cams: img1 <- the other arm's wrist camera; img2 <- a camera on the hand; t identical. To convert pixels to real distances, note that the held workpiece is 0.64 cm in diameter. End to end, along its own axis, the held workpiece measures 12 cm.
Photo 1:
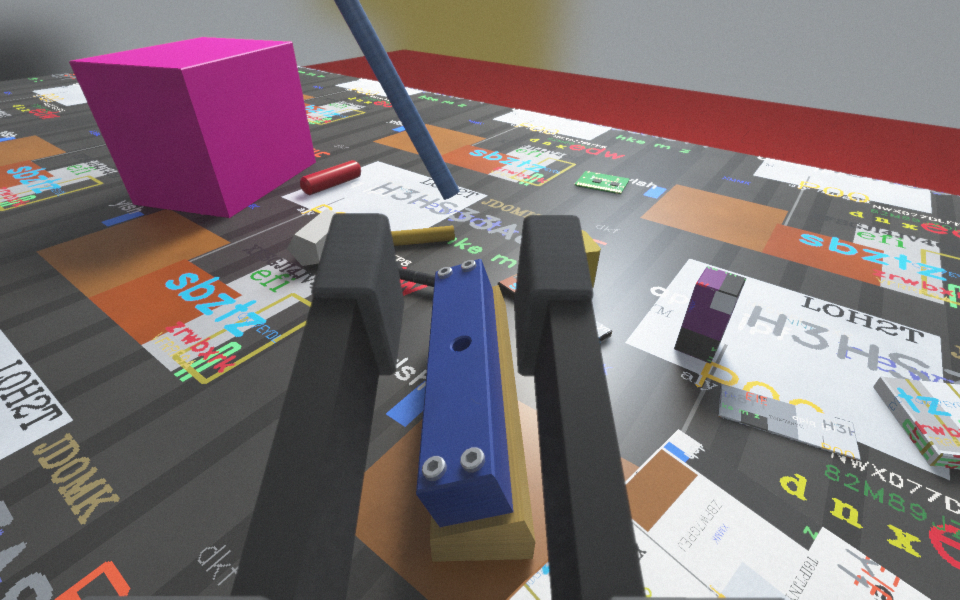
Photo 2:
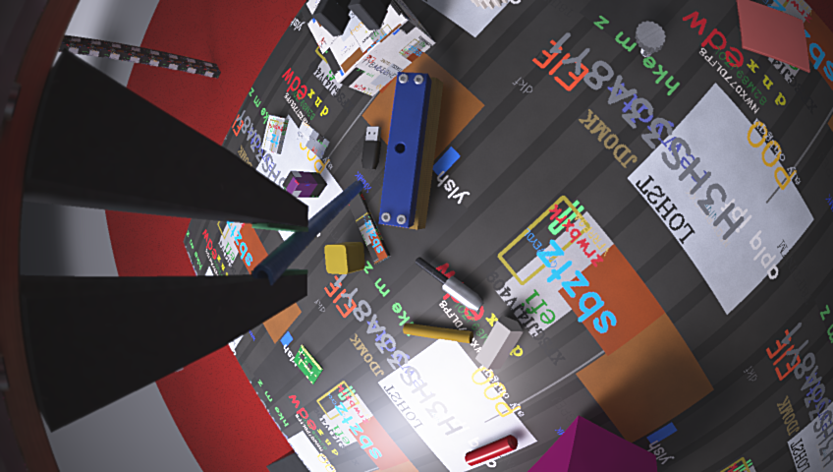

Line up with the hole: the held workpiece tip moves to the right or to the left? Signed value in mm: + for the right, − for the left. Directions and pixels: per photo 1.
-17.0
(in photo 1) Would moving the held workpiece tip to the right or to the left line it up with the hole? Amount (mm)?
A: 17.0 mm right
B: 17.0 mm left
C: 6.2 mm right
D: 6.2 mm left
B
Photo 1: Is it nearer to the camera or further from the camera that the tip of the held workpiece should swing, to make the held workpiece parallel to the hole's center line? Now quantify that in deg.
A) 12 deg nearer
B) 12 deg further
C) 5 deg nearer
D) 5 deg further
B
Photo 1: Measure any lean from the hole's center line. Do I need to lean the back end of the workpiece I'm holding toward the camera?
Yes.
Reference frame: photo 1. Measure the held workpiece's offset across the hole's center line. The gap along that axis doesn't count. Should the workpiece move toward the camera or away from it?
toward
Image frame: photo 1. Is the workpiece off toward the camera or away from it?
away
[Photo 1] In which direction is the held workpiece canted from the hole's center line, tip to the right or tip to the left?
Right
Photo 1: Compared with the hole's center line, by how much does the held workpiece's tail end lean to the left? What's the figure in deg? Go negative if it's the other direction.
7
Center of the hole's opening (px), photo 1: (460, 343)
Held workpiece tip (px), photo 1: (451, 195)
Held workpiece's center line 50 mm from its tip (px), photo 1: (372, 49)
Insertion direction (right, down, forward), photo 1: [0.31, 0.77, 0.57]
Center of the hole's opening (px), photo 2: (400, 147)
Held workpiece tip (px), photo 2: (358, 185)
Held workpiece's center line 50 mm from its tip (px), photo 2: (334, 207)
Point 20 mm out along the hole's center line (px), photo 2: (392, 144)
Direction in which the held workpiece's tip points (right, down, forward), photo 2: [0.05, -0.31, 0.95]
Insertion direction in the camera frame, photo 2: [0.19, -0.13, 0.97]
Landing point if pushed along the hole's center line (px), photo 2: (379, 185)
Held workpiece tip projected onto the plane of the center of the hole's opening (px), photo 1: (488, 290)
